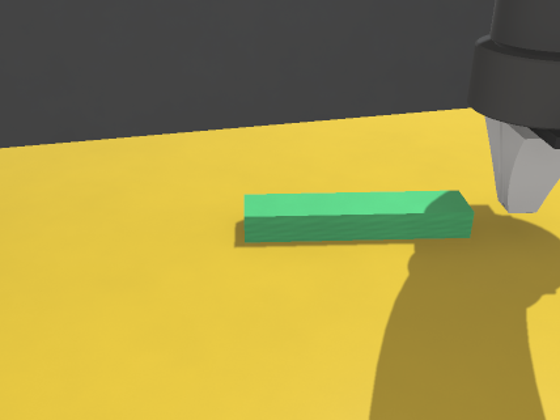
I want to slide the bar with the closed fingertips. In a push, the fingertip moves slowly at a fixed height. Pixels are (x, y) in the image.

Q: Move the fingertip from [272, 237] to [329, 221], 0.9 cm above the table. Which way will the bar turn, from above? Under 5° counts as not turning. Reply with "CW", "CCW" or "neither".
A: CW
